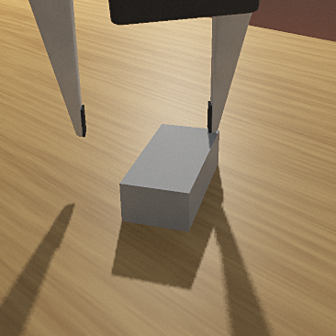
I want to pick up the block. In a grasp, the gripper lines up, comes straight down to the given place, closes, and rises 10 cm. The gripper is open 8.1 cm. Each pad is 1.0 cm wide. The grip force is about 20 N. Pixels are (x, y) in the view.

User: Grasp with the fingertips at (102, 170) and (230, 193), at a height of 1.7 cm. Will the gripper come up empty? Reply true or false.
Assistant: false
